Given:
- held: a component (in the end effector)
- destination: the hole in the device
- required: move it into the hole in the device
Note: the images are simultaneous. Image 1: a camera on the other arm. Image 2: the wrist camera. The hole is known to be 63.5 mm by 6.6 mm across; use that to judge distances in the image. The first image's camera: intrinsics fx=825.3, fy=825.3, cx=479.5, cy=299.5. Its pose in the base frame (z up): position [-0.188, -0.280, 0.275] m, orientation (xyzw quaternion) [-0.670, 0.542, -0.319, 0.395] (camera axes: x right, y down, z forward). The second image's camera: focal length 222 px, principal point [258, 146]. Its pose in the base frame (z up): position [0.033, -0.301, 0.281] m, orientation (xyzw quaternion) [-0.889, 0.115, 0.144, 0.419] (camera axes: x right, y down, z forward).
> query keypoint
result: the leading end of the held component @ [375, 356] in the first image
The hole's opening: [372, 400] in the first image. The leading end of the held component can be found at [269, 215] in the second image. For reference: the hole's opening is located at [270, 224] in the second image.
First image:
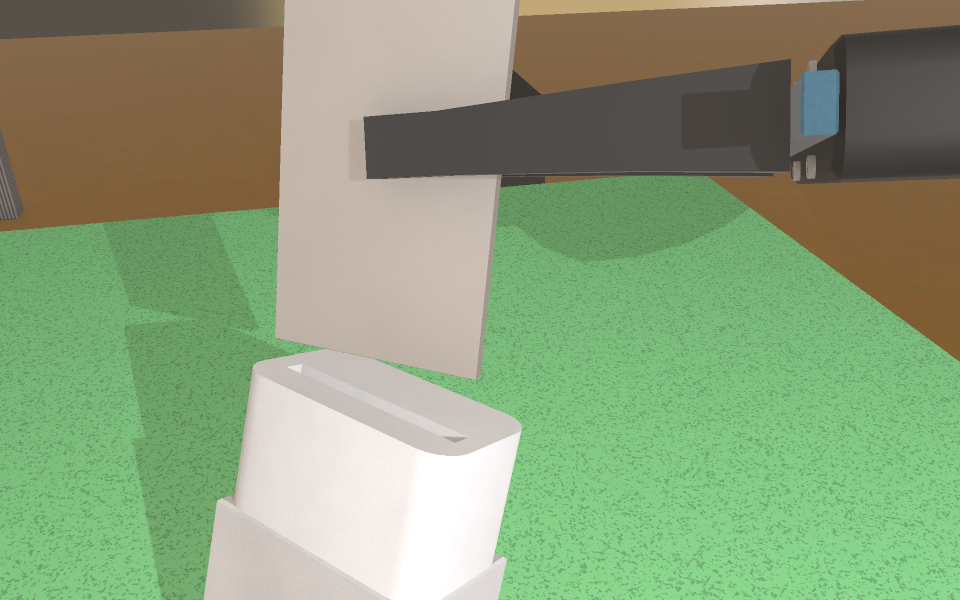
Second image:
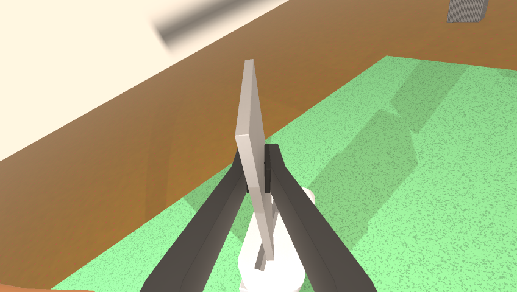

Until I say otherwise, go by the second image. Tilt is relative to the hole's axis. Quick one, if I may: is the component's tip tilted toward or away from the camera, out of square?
Toward
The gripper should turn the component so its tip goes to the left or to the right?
So the tip goes to the left.
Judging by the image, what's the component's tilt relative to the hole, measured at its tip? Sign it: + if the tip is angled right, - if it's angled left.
6°
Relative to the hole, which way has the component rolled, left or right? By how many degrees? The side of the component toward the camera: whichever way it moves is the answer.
Right, 16°
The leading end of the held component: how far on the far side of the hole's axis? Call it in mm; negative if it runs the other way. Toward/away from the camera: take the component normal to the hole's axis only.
+1.0
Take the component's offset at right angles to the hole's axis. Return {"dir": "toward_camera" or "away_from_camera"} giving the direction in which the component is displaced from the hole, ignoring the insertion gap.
{"dir": "away_from_camera"}
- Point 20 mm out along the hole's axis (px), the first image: [384, 334]
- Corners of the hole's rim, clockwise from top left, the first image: [286, 367], [302, 363], [468, 437], [455, 442]
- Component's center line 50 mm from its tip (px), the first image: [386, 180]
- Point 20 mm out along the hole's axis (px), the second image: [271, 212]
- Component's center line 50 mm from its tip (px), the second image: [260, 168]
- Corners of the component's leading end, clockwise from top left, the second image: [265, 181], [270, 181], [274, 260], [267, 261]
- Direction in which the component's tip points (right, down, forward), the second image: [0.13, 0.74, 0.67]
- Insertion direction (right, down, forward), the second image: [0.03, 0.69, 0.72]
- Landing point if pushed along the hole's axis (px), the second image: [269, 223]
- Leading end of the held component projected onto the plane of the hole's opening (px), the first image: [367, 400]
